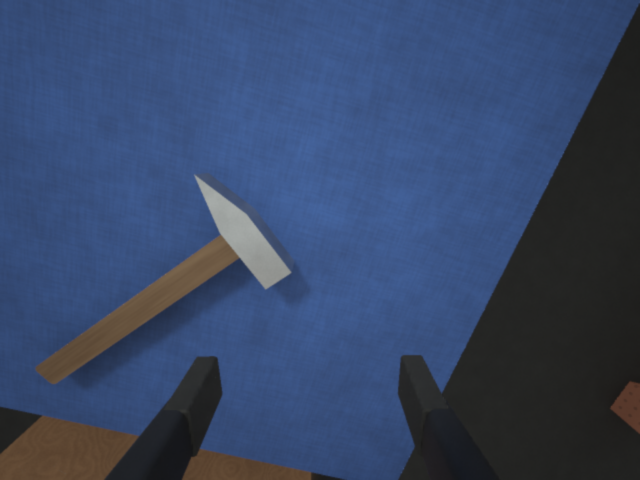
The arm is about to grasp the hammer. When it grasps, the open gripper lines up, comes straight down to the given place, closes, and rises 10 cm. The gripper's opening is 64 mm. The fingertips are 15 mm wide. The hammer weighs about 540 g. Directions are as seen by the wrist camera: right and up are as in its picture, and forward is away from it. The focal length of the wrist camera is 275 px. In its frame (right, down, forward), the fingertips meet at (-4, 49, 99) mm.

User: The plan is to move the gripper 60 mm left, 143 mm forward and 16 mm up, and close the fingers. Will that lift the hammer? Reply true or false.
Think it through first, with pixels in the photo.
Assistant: Open fingertips: (211, 277) and (283, 277)
Their height above the table: 15 mm
Way in: a finger hits the hammer at (282, 273).
Answer: false

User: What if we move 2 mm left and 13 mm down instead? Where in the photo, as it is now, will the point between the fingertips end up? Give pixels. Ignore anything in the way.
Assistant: (304, 412)

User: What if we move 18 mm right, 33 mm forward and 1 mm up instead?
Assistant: (348, 339)

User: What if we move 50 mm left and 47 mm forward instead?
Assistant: (218, 331)

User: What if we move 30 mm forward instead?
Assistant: (311, 343)
